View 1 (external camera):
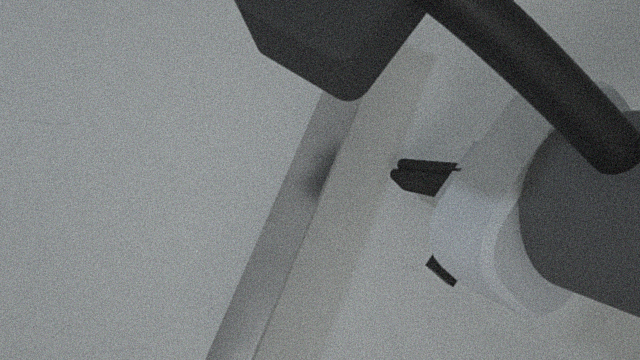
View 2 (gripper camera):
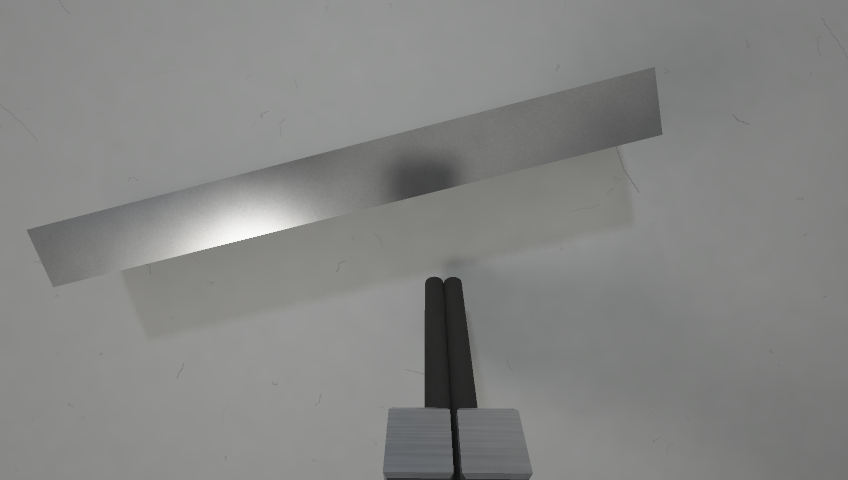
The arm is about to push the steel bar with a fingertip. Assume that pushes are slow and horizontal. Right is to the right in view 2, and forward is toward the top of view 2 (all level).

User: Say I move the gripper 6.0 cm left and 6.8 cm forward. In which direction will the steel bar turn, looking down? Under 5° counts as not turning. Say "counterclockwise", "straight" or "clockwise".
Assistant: straight

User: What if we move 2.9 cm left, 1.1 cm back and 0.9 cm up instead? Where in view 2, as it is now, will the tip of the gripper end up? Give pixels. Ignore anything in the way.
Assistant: (380, 321)
